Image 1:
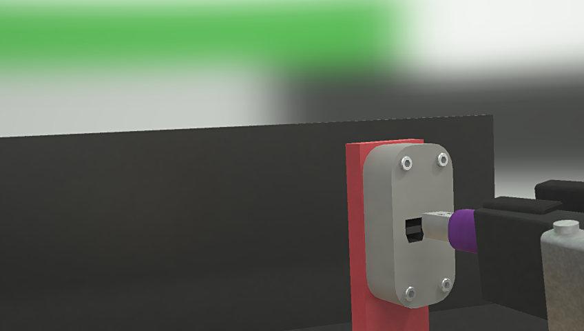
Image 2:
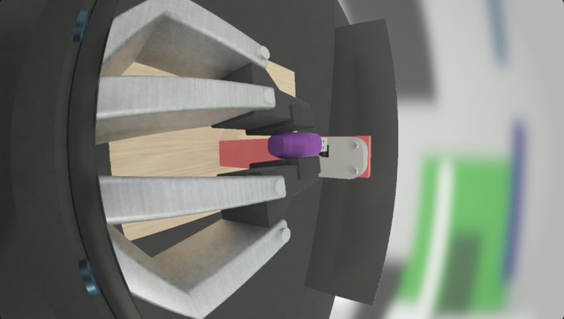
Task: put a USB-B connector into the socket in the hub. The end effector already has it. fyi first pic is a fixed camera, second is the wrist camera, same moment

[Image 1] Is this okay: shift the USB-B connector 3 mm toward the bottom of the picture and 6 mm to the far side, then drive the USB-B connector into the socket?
Not yet. Twist the USB-B connector 2° counterclockwise, as seen from its rear end. Then make that move, and push it straight in.
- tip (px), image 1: (431, 224)
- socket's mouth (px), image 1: (415, 230)
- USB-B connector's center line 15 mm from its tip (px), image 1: (469, 230)
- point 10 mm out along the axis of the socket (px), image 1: (438, 234)
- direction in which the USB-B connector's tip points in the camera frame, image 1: [-0.54, -0.04, 0.84]
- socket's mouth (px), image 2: (323, 151)
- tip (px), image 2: (321, 144)
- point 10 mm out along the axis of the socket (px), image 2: (317, 151)
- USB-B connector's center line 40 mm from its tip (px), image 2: (283, 145)
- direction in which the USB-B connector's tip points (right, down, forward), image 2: [0.58, -0.08, 0.81]
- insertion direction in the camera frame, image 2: [0.58, -0.08, 0.81]
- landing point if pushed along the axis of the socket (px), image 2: (328, 143)
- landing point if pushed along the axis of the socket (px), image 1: (403, 220)
